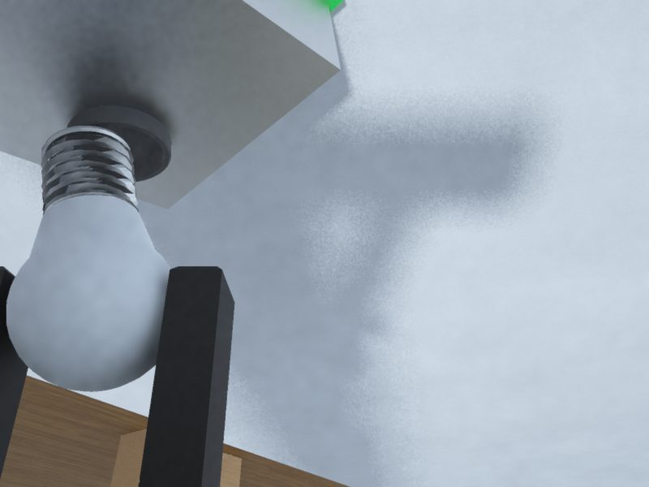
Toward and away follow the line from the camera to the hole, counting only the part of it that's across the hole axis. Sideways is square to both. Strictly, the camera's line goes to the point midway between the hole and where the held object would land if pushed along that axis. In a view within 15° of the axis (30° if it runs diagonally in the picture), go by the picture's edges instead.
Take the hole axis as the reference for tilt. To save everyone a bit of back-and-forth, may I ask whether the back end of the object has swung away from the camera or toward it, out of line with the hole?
Toward
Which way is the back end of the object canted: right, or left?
It's canted right.
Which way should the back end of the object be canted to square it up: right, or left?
It should be canted left.
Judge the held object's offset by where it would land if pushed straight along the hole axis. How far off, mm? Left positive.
6.0 mm
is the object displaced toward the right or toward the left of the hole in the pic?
toward the left
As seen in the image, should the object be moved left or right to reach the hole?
Right
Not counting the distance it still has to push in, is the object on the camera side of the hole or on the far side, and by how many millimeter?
On the camera side, 3.1 mm.
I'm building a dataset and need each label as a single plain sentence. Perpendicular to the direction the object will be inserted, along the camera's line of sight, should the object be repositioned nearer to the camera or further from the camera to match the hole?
It should be repositioned further from the camera.
